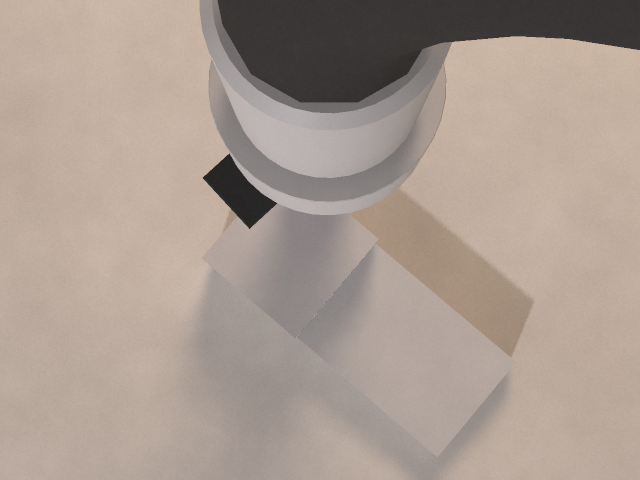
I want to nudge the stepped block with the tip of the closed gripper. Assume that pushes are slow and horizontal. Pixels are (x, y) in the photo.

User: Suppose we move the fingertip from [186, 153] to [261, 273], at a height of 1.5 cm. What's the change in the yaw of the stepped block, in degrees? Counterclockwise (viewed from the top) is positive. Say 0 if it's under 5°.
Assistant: 8
